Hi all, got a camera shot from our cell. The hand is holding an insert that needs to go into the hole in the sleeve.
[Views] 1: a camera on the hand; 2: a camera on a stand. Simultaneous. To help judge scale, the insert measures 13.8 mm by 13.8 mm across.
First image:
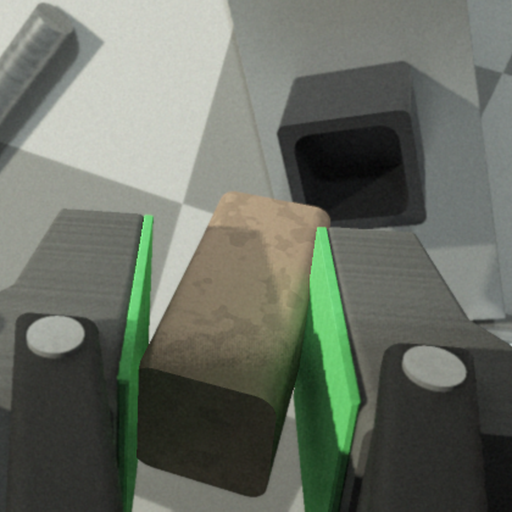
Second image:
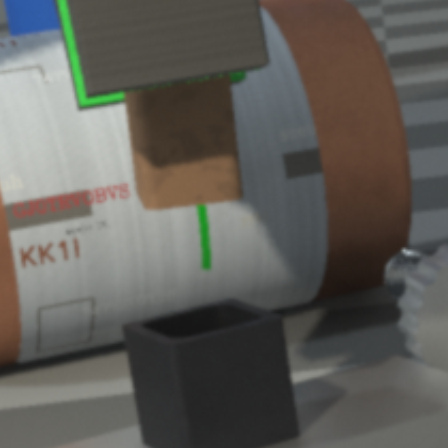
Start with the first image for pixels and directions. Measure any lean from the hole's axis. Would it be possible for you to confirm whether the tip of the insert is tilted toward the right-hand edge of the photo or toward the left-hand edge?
It is tilted toward the right-hand edge.
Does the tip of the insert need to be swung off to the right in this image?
No.
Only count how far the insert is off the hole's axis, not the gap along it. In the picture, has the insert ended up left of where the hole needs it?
Yes
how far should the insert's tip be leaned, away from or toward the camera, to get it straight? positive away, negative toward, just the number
+2°
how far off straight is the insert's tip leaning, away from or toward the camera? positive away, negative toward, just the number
-2°
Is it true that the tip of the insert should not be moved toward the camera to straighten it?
Yes
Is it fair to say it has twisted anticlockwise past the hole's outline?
No
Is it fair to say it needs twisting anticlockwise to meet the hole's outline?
Yes
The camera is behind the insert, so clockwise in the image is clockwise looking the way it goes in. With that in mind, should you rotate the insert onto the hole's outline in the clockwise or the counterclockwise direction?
Rotate it in the counterclockwise direction.
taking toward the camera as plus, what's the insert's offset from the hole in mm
-0.7 mm
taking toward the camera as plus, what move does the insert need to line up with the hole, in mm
+0.7 mm
